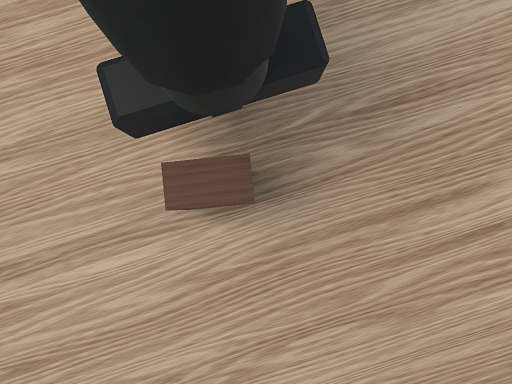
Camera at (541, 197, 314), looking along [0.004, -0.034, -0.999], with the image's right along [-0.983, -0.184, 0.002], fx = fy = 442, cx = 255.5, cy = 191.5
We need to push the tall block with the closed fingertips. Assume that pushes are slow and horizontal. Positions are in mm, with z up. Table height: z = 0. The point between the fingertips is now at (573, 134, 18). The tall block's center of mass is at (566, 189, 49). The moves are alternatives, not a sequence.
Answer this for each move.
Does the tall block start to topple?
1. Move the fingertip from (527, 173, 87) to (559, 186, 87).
Yes.
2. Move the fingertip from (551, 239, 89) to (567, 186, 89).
Yes.
